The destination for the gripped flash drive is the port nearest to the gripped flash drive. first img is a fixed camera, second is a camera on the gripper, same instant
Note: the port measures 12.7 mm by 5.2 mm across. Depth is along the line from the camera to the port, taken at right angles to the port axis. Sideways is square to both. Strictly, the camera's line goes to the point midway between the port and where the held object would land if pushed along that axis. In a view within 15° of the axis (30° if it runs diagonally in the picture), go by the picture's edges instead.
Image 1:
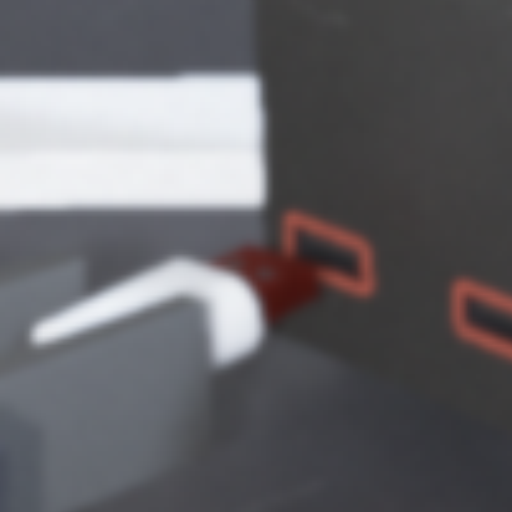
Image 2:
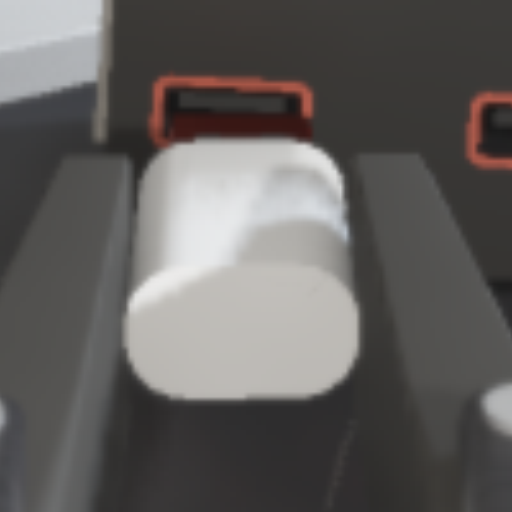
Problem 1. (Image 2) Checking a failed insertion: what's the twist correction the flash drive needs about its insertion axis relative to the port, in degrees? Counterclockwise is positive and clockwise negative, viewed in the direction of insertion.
-4°
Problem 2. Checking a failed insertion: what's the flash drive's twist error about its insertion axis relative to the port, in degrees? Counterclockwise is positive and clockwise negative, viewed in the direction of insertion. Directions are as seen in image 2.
4°
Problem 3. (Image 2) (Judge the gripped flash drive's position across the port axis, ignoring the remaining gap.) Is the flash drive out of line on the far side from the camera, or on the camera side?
On the camera side, 1.1 mm.
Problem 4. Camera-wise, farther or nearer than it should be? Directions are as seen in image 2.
Nearer
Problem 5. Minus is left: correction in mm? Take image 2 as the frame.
-0.8 mm
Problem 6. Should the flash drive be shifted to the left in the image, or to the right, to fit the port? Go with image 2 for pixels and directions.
It should be shifted to the left.
